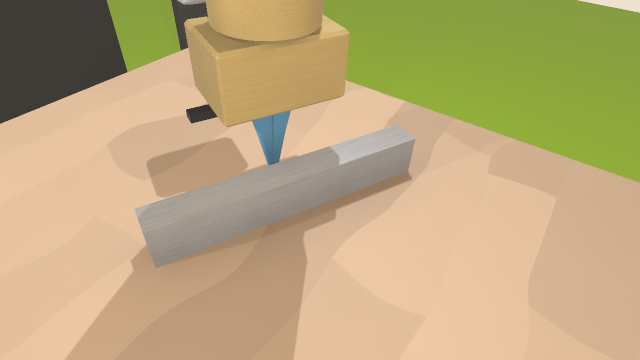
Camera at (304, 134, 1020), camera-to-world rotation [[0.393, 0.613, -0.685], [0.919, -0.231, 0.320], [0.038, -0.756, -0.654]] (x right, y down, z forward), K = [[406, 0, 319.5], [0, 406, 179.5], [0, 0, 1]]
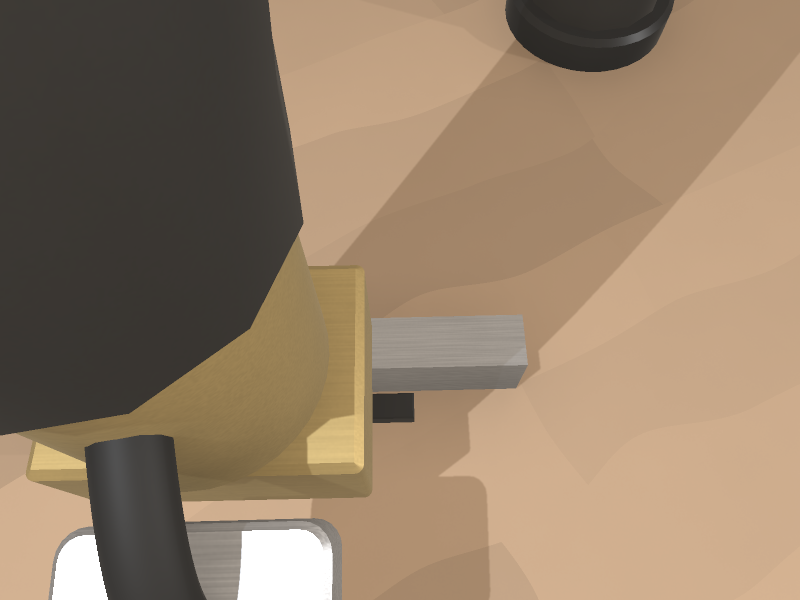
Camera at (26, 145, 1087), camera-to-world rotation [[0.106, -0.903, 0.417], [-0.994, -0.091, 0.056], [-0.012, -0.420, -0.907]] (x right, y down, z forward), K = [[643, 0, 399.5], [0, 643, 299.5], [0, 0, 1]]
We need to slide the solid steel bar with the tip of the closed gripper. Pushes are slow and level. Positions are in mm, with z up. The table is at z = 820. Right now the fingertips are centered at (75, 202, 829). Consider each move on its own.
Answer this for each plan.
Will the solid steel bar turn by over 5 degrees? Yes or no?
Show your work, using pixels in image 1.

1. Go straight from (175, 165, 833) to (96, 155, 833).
Center of mass: (292, 187)
Path: (264, 282) to (214, 193)
Looking along the push, its line passes 47 mm left of the center of mass.
Pushing on the left turns it clockwise.
Answer: Yes

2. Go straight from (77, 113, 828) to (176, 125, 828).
Center of mass: (292, 187)
Path: (147, 195) to (192, 311)
Looking along the push, its line passes 86 mm right of the center of mass.
Pushing on the right turns it counterclockwise.
Answer: Yes

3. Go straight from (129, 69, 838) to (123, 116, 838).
Center of mass: (292, 187)
Path: (65, 262) to (156, 231)
The line of the push goes through the center of mass.
That leaves almost no lever to turn it.
Answer: No

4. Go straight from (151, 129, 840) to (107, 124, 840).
Center of mass: (292, 187)
Path: (187, 259) to (166, 208)
Looking along the push, its line passes 80 mm left of the center of mass.
Pushing on the left turns it clockwise.
Answer: Yes
